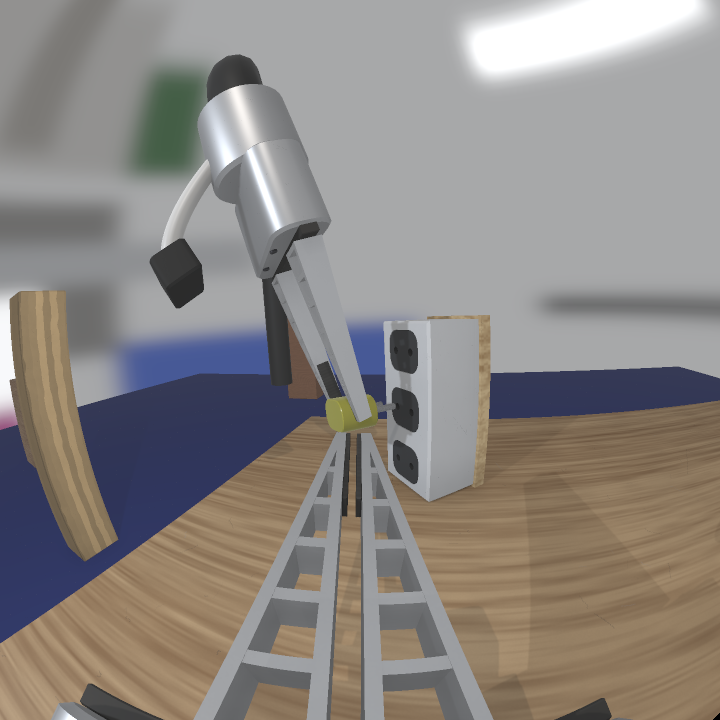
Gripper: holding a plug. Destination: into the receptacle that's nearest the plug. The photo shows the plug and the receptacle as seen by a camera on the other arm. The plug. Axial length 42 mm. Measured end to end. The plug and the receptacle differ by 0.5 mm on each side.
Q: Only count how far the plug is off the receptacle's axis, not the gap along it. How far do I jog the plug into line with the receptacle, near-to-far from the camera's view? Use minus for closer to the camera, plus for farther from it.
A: -5 mm
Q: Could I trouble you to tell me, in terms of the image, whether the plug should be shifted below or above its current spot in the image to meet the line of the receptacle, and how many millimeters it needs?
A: Below, 5 mm
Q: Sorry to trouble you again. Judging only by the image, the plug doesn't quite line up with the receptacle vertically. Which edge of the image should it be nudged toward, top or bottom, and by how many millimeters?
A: Bottom, 5 mm
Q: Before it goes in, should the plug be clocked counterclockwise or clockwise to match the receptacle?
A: clockwise
